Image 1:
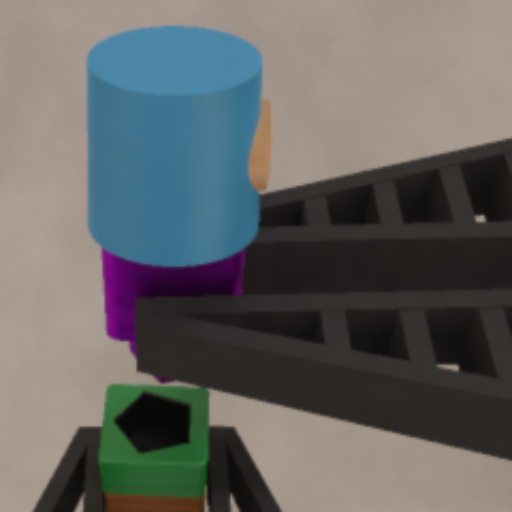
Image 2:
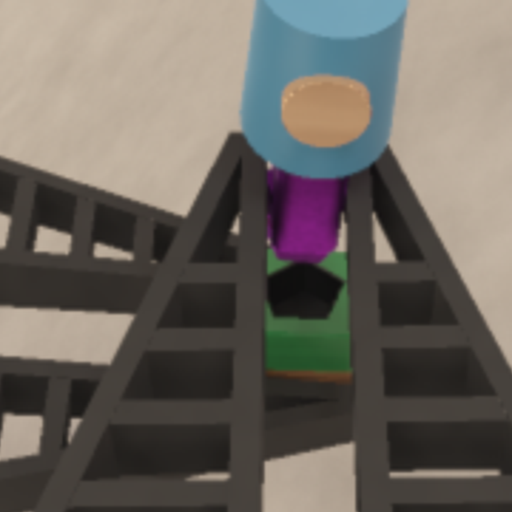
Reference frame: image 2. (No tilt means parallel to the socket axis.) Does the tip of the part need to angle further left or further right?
Further right
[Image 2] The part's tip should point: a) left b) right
b
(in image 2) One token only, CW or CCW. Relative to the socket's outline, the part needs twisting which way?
CW
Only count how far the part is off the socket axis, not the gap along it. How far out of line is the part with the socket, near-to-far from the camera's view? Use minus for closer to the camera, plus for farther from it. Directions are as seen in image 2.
-2.2 mm
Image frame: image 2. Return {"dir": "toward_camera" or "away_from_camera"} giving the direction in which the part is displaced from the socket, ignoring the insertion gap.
{"dir": "toward_camera"}
